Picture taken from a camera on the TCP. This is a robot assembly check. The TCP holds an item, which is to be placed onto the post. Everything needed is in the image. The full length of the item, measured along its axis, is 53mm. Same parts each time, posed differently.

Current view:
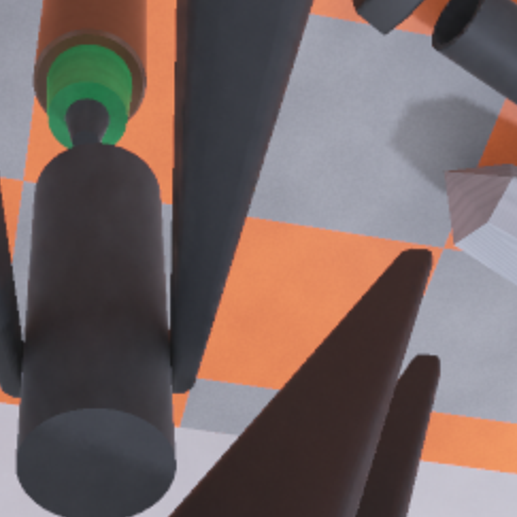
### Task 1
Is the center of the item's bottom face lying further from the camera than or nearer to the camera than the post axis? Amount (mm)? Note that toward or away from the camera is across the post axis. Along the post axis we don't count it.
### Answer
Nearer, 0.8 mm

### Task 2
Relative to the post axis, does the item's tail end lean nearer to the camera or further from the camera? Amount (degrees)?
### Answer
0 degrees

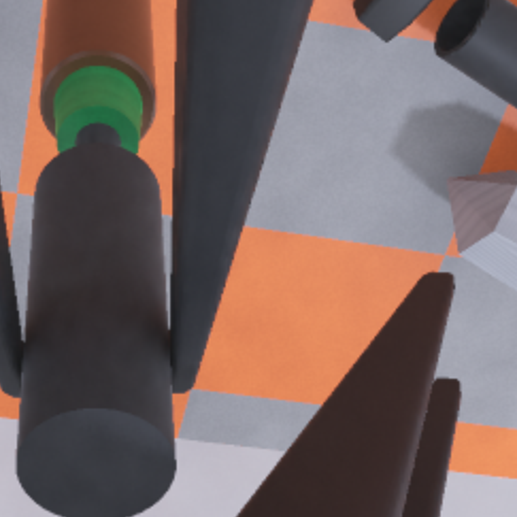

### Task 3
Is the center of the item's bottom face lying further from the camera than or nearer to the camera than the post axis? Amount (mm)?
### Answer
0.0 mm

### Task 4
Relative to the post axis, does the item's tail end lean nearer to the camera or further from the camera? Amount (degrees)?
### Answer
0 degrees

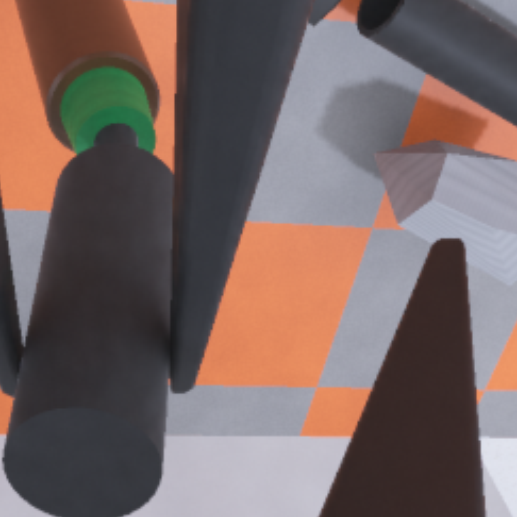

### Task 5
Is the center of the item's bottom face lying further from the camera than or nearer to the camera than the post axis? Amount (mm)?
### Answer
Nearer, 1.5 mm

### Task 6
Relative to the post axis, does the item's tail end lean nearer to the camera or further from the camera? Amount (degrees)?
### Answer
Nearer, 4 degrees

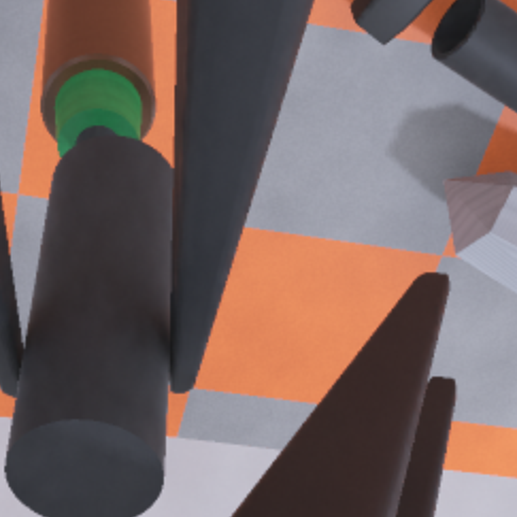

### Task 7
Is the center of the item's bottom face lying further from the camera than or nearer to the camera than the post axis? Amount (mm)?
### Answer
Nearer, 3.4 mm

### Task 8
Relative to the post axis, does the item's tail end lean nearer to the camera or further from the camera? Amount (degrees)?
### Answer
Further, 3 degrees

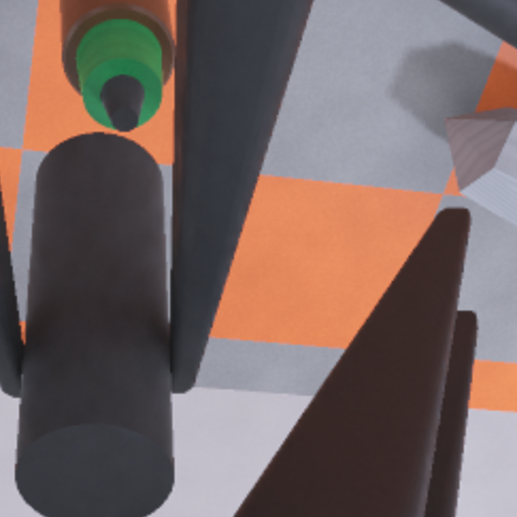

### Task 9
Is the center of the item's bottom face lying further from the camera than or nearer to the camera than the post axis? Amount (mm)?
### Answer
Nearer, 1.1 mm

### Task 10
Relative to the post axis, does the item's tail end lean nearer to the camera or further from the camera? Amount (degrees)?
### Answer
Further, 2 degrees

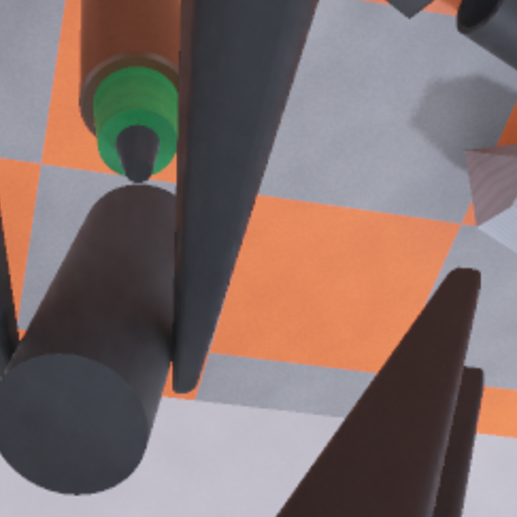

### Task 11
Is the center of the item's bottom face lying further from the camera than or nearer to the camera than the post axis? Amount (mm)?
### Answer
Further, 3.3 mm

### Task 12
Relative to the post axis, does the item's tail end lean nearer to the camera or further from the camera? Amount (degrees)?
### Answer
Nearer, 16 degrees

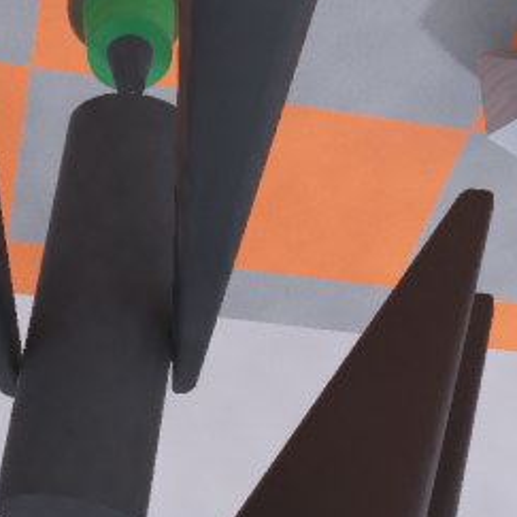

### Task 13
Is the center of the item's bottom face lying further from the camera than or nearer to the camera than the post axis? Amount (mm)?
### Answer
Nearer, 3.2 mm

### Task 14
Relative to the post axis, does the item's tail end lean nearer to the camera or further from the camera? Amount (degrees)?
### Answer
Further, 16 degrees

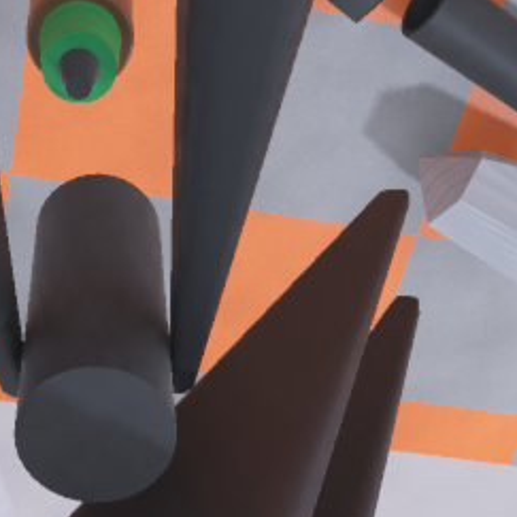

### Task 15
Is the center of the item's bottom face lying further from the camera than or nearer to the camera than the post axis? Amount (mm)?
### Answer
Further, 7.3 mm

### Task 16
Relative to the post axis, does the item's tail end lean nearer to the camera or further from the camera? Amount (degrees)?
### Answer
Nearer, 7 degrees
